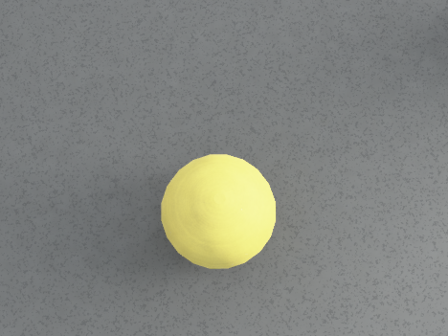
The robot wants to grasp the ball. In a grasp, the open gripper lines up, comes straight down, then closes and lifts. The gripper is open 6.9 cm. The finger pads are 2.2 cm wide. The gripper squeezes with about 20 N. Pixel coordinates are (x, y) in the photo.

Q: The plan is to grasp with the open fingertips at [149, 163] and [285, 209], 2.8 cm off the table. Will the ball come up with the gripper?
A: Yes
